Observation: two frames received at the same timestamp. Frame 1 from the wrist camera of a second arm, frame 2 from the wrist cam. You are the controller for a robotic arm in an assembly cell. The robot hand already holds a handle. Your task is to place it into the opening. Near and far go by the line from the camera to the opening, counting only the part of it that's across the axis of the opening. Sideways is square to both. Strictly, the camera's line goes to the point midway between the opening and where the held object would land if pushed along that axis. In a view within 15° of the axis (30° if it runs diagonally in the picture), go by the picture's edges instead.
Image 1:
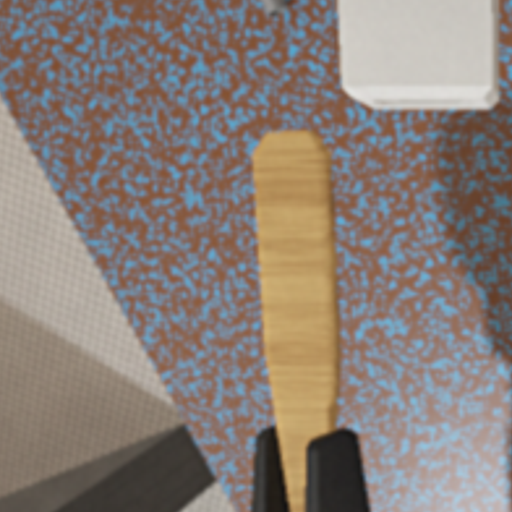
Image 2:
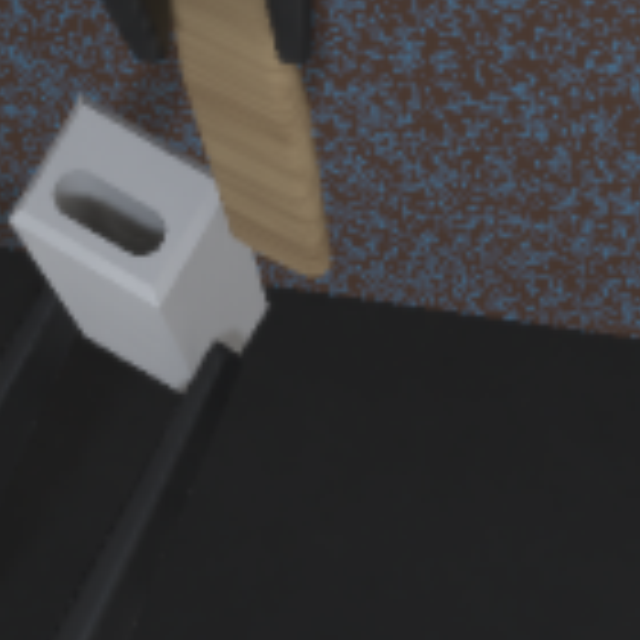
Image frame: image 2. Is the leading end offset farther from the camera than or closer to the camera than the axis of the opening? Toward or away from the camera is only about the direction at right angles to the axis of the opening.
closer

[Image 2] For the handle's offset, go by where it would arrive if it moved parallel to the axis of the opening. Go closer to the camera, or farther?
Farther.

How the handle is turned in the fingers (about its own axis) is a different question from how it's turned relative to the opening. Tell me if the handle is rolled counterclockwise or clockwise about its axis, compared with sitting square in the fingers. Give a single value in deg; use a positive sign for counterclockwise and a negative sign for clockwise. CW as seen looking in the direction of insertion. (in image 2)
-25

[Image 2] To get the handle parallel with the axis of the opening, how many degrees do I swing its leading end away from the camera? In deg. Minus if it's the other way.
0

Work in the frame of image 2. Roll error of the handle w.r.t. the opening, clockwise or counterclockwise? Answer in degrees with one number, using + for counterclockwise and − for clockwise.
4

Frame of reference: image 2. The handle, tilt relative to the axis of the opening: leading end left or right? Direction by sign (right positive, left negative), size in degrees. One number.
0
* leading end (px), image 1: [290, 131]
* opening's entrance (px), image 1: [422, 102]
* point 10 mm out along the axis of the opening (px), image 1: [423, 157]
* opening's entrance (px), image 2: [109, 212]
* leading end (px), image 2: [283, 254]
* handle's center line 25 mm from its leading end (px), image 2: [264, 171]
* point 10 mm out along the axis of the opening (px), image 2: [93, 181]
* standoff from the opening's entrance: 4.7 mm
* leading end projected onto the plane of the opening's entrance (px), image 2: [286, 267]
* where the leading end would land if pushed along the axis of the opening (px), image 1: [289, 106]
